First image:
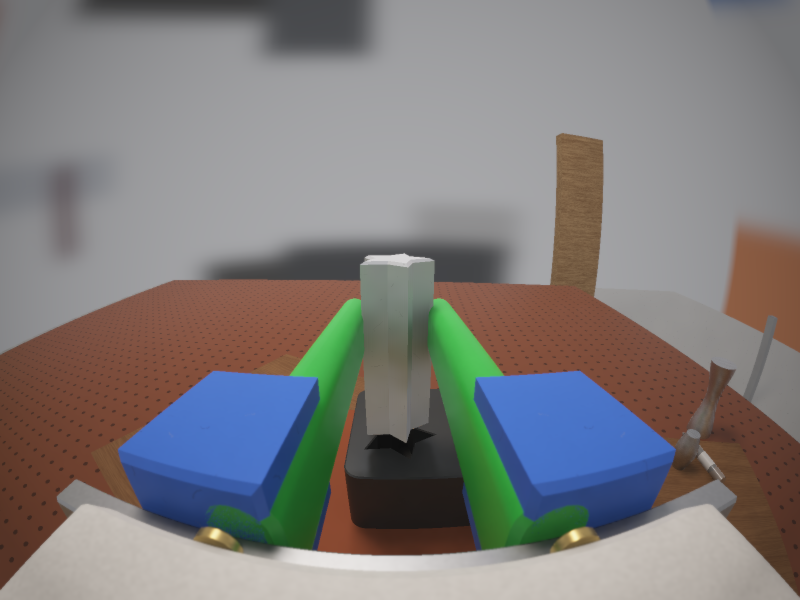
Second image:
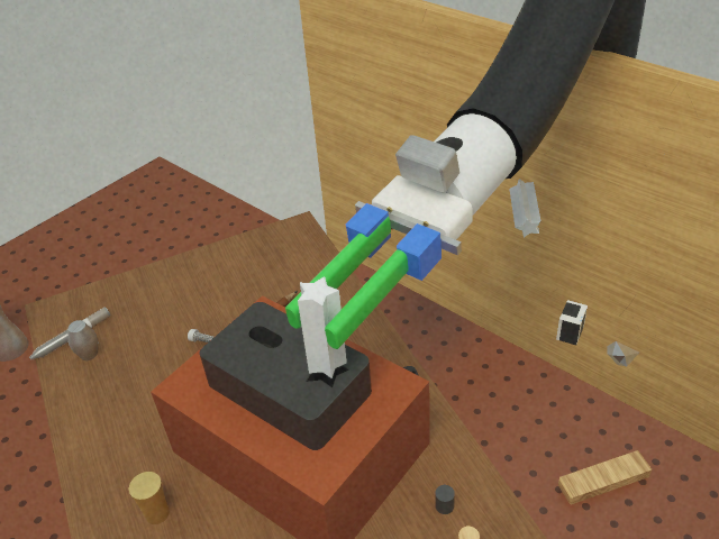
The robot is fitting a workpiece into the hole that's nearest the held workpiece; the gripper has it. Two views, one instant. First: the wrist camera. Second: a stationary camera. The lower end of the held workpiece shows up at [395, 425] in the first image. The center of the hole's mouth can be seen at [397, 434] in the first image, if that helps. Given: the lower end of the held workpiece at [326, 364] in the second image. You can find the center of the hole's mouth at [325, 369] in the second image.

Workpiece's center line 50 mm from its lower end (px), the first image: [394, 324]
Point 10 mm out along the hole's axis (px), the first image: [397, 418]
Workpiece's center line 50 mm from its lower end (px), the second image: [320, 317]
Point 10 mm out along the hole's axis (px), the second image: [324, 361]
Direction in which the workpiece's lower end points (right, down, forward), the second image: [0.06, 0.75, 0.66]
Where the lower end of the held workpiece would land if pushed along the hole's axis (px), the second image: [327, 370]
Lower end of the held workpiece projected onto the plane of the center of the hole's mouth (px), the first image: [395, 435]
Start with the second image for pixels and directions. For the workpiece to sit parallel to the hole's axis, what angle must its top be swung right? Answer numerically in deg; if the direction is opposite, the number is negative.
0
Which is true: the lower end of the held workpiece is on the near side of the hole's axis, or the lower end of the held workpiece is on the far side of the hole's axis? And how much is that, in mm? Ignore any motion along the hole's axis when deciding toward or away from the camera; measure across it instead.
Near side, 0.4 mm
